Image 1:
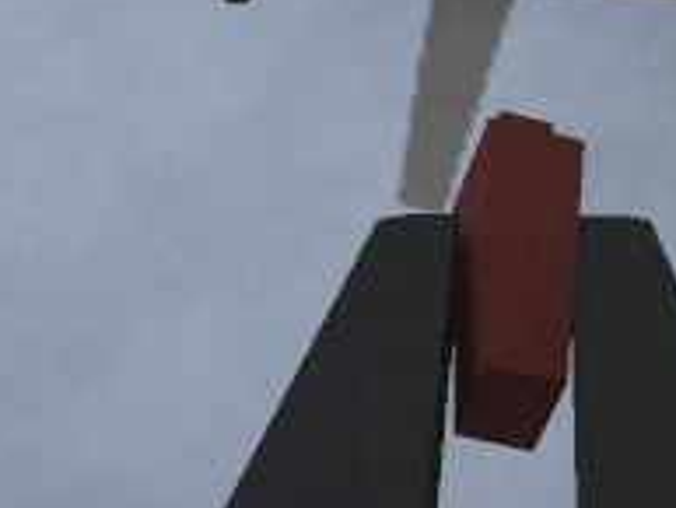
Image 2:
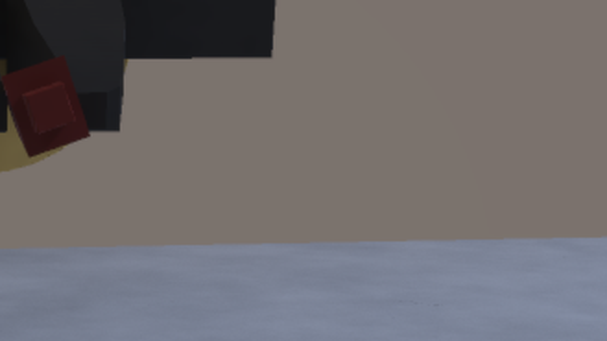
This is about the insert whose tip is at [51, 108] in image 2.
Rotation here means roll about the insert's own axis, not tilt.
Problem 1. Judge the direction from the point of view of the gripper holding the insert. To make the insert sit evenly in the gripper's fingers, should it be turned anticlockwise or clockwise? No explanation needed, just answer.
anticlockwise
